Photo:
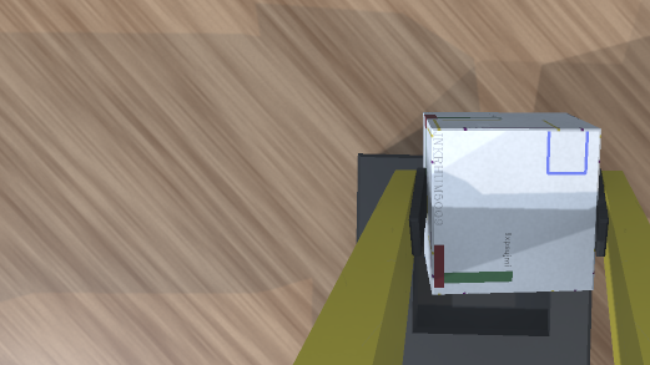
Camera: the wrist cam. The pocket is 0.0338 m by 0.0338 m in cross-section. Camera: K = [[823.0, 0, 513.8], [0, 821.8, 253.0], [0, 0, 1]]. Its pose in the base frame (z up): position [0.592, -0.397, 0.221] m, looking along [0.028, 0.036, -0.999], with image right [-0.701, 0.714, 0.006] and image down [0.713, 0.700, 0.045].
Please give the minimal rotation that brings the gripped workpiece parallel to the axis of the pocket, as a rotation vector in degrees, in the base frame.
[15, -3, 0]
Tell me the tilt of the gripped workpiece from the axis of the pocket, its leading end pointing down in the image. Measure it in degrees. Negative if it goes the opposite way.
-12.6
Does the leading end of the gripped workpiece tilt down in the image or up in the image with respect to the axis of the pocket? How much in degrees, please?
up, 12.6 degrees
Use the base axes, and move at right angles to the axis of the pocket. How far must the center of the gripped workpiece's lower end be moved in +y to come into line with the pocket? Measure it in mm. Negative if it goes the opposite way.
12
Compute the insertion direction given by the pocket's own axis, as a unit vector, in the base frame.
[0.00, 0.00, -1.00]
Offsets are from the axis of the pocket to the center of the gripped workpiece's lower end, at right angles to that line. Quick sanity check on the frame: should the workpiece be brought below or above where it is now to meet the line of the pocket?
Below
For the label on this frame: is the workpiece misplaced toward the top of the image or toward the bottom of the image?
Top
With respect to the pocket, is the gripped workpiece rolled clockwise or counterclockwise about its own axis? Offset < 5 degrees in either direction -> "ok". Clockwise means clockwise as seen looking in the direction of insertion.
ok
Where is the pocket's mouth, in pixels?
(482, 266)
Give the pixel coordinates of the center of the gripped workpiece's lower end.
(494, 183)
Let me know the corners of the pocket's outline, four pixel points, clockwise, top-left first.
(414, 195), (553, 198), (549, 336), (411, 333)
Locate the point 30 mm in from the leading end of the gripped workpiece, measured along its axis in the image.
(514, 210)
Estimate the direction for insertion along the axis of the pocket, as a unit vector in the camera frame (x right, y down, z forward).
[-0.01, -0.05, 1.00]
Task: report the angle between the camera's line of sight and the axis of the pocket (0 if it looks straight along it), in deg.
3.9 degrees
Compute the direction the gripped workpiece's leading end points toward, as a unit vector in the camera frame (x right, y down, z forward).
[-0.15, -0.26, 0.95]
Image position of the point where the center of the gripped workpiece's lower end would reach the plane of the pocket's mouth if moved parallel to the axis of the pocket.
(495, 184)
